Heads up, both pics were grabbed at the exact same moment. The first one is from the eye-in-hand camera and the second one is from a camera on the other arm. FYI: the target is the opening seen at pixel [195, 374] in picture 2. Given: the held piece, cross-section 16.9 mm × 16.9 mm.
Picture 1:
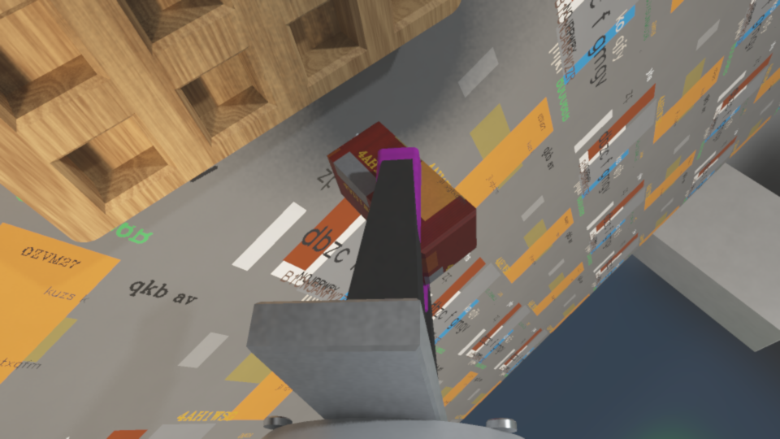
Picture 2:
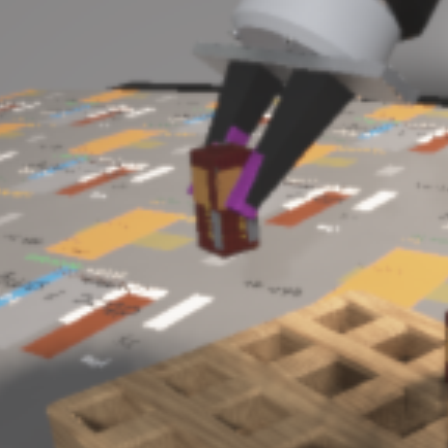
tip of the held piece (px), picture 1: [357, 156]
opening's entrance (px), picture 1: [329, 38]
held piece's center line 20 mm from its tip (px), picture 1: [402, 200]
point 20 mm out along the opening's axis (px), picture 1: [365, 68]
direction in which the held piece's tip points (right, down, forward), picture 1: [-0.60, -0.62, 0.50]
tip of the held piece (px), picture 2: [229, 248]
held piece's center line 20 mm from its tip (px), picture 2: [225, 198]
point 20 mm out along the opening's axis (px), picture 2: [189, 328]
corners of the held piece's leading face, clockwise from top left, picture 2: [201, 249], [234, 239], [257, 248], [223, 259]
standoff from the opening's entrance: 45.5 mm
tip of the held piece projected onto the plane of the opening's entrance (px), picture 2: [240, 355]
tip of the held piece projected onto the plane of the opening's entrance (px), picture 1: [274, 74]

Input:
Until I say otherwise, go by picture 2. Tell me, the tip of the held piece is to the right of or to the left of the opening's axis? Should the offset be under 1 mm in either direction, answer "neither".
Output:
right

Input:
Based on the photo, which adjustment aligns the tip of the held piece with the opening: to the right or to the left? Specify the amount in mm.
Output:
18.1 mm left

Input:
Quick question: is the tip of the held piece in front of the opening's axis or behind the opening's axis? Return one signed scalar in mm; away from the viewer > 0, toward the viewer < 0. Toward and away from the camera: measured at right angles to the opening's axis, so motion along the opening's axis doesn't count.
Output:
11.9

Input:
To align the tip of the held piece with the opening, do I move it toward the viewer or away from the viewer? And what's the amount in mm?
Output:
11.9 mm toward

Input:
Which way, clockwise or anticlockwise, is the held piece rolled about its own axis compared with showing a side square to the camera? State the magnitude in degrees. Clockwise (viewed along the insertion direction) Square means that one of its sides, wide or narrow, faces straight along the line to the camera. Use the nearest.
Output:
Unclear from this view: probably between 27° anticlockwise and 60° anticlockwise. A closer look or another angle would help.

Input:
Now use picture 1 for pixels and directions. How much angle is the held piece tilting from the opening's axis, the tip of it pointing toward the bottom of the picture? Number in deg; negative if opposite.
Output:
0

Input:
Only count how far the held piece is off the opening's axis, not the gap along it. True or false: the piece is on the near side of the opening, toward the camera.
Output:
True

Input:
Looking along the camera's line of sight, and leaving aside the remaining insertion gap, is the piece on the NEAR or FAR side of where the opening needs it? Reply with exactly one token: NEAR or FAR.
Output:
NEAR
